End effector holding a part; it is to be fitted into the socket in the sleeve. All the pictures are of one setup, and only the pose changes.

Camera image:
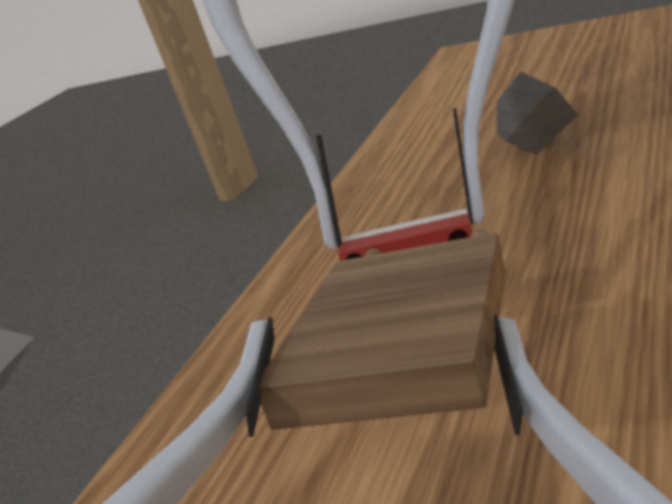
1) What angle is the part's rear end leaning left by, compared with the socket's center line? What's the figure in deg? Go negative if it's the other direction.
9

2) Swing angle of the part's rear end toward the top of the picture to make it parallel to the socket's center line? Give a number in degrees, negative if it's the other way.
9

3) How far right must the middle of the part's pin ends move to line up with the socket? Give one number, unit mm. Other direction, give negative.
-6.0

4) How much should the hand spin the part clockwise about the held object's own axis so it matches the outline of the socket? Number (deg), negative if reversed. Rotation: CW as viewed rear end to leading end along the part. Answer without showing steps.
1

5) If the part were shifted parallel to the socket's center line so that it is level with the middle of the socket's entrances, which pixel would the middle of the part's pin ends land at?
(426, 242)

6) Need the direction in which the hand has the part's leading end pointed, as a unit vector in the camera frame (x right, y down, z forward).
[0.22, -0.47, 0.85]

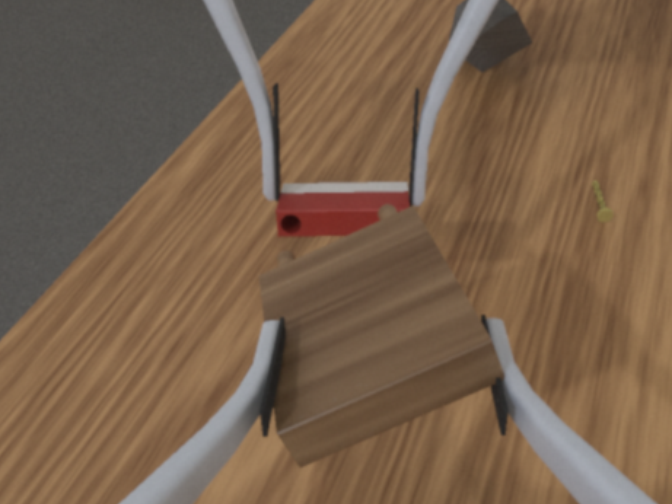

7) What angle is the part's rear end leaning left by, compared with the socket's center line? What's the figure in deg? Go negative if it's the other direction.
-11

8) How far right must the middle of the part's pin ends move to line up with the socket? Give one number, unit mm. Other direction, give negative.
1.7

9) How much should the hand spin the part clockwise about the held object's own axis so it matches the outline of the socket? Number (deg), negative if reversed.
21

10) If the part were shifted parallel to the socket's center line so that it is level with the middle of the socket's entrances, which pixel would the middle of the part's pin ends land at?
(338, 217)

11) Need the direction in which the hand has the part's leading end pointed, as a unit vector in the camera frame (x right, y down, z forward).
[-0.17, -0.53, 0.83]

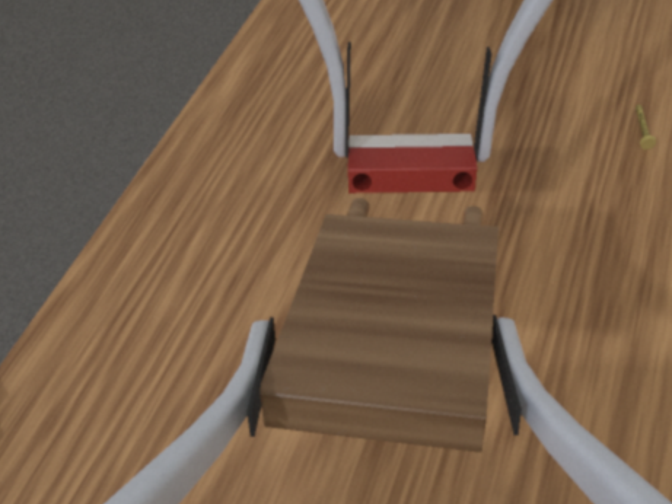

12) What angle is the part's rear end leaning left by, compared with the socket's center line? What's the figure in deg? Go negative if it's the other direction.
9

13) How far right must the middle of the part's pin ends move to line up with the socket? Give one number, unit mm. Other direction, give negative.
-0.7

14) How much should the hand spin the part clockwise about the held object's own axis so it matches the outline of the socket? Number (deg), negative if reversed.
0

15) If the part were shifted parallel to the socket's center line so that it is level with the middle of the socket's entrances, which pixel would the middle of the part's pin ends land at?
(412, 159)

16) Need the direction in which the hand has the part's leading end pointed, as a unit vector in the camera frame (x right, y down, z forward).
[0.17, -0.66, 0.73]

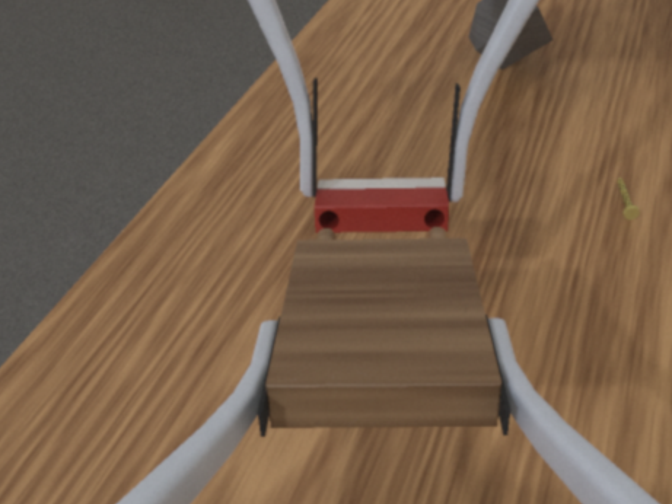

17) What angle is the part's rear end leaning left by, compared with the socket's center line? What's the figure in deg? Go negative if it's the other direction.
0

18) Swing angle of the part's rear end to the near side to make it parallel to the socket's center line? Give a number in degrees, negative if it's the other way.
0

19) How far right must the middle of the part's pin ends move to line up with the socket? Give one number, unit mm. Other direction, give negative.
0.0

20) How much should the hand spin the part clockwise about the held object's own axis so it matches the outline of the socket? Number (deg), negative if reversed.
0

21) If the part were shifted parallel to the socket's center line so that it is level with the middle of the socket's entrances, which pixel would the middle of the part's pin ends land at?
(381, 219)

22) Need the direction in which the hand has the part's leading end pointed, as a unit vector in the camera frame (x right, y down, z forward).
[0.01, -0.53, 0.84]

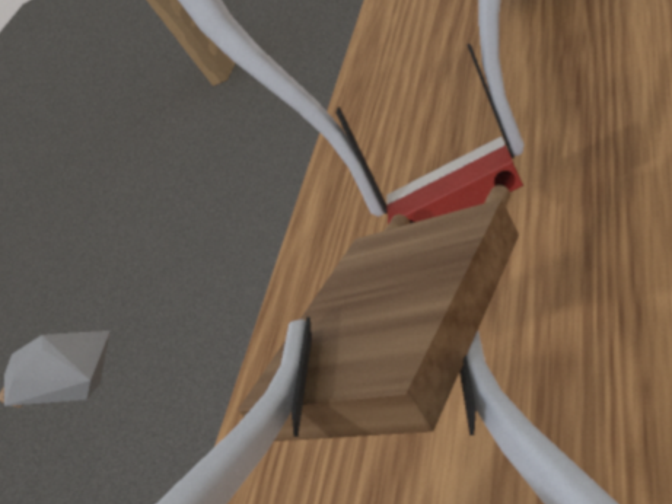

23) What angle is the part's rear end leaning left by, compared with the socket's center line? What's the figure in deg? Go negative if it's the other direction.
24

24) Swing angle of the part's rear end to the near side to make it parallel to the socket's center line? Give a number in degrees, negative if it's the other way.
6

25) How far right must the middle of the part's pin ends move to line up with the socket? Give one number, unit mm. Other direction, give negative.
1.8

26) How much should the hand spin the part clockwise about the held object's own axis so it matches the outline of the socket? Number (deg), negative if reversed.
0

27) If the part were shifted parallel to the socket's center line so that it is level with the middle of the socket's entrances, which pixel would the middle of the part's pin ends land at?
(444, 187)

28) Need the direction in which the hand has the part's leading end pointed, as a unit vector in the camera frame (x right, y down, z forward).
[0.39, -0.66, 0.65]

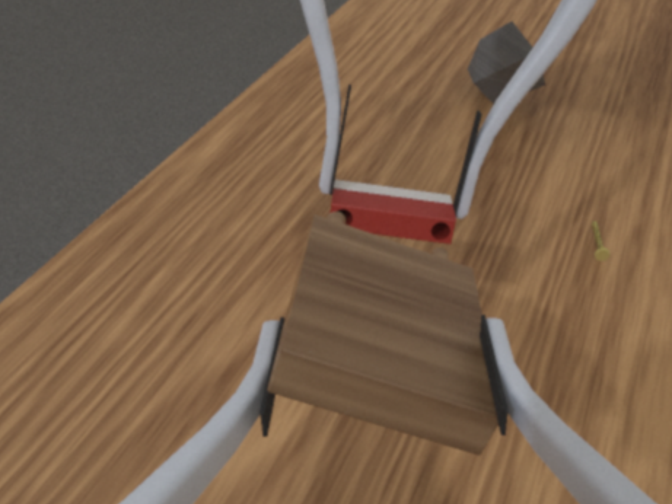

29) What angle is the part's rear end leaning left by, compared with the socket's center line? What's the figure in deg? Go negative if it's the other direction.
1

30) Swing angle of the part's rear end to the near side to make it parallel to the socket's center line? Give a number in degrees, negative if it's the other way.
0

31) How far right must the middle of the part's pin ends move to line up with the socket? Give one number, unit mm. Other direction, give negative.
1.3

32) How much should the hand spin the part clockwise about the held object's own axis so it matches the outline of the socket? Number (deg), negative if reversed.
-12

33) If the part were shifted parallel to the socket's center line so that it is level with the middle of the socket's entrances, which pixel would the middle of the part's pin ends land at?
(387, 206)

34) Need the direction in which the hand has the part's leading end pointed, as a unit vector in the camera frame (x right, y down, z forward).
[0.03, -0.52, 0.85]
